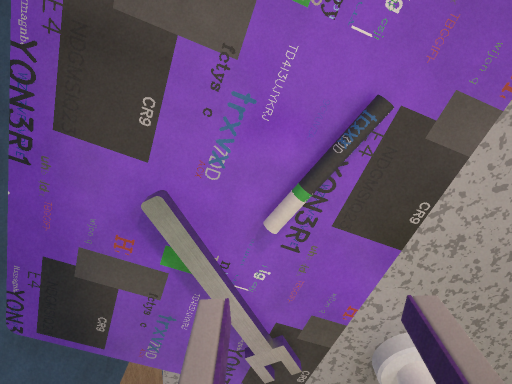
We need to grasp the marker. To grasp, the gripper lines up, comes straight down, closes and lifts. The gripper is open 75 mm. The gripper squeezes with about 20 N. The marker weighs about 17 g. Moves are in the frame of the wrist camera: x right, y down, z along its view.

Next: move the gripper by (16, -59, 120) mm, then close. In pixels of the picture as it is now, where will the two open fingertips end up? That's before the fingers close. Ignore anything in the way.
(261, 183) and (348, 181)

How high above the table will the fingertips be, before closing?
7 mm

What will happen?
It's held firmly, and lifts cleanly.

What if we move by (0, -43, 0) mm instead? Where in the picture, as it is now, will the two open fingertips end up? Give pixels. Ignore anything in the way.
(230, 211) and (403, 207)

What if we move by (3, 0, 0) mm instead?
(236, 310) and (409, 307)

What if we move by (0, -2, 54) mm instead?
(237, 270) and (357, 268)

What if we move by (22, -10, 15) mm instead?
(278, 276) and (432, 273)

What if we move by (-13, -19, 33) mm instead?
(211, 250) and (348, 247)

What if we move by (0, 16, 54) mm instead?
(238, 299) and (357, 297)
